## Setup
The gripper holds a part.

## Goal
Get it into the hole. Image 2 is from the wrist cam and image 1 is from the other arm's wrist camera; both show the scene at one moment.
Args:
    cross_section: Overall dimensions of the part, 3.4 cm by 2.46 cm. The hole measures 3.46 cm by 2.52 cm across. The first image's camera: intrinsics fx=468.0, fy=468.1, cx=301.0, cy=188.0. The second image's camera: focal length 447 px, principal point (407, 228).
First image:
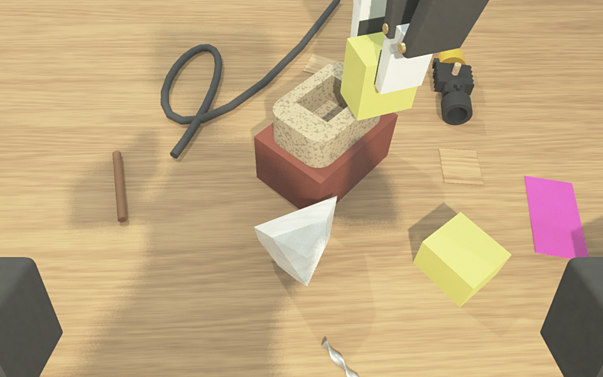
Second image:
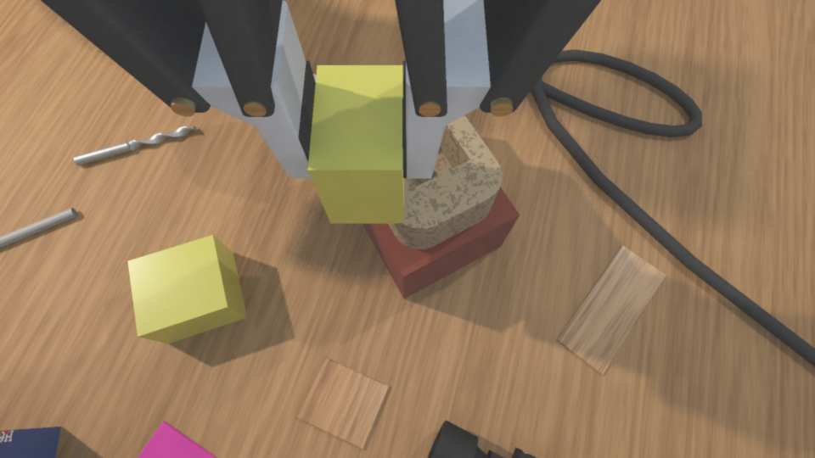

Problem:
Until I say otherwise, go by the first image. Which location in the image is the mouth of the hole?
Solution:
(329, 97)

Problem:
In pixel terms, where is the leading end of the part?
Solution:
(375, 100)

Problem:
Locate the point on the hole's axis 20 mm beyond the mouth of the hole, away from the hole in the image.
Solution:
(332, 70)

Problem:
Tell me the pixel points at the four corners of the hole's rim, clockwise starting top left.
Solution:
(295, 101), (331, 74), (363, 93), (327, 122)

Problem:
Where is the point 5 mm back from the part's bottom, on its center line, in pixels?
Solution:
(376, 93)

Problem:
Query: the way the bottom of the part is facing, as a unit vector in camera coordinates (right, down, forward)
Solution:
[-0.03, 0.61, 0.79]

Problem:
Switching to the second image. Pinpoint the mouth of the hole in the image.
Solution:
(418, 138)

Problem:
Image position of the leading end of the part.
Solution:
(368, 178)

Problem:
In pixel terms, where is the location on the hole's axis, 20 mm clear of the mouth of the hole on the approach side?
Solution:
(419, 106)

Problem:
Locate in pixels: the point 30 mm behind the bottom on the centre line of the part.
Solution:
(360, 129)

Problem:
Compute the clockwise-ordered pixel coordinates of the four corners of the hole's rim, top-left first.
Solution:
(368, 118), (424, 93), (470, 159), (411, 188)

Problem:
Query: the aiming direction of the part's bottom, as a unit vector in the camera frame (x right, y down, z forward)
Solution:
[0.00, 0.36, 0.93]

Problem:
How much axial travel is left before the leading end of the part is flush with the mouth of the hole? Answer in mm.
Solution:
7.5 mm

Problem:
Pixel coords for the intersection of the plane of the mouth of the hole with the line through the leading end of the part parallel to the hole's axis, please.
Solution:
(370, 187)

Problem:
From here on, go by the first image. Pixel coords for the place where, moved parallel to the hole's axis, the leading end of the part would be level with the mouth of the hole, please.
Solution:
(373, 109)

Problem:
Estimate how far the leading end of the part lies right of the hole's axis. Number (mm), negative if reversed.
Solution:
26.8

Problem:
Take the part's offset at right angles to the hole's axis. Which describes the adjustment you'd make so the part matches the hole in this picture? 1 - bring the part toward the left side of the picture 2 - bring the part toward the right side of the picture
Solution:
1

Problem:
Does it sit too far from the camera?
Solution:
No.

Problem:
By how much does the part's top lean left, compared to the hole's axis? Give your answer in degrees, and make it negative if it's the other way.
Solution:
0

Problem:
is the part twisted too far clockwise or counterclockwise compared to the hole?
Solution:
clockwise

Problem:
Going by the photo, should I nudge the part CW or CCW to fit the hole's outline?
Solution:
Nudge it 29° CCW.

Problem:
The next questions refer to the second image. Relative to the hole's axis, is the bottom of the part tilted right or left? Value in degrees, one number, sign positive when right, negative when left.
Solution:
0

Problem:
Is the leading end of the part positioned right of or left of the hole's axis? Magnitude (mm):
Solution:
Left, 18.9 mm

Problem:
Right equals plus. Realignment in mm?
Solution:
18.9 mm
